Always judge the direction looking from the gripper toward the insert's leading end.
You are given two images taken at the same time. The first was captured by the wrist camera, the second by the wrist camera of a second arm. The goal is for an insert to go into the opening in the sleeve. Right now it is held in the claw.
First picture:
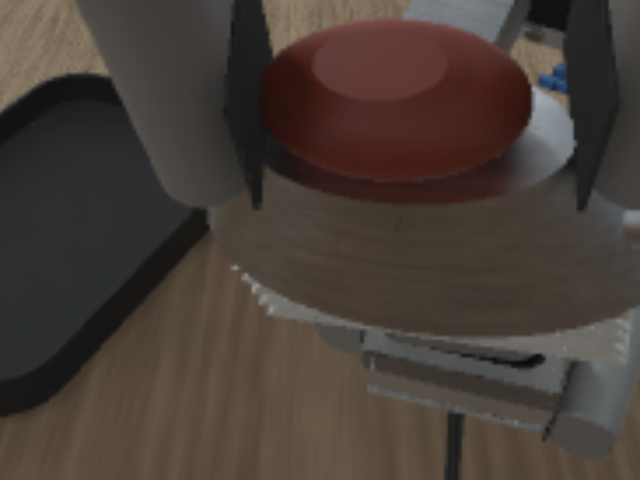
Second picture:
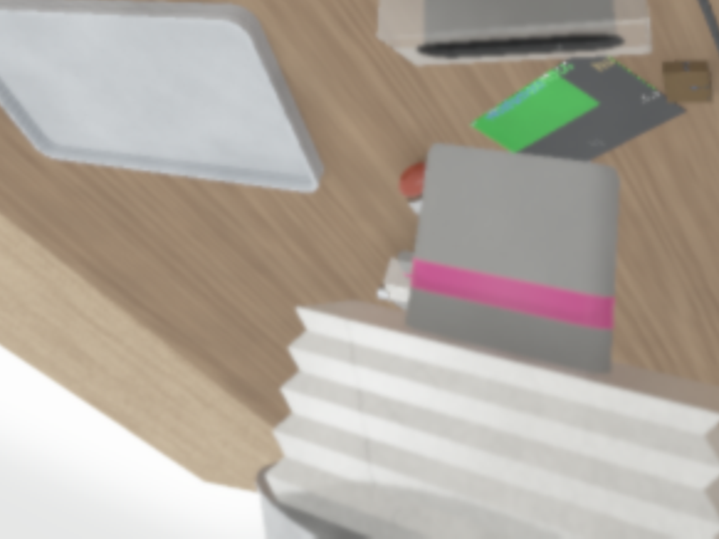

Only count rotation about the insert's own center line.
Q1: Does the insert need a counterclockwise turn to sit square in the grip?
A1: yes
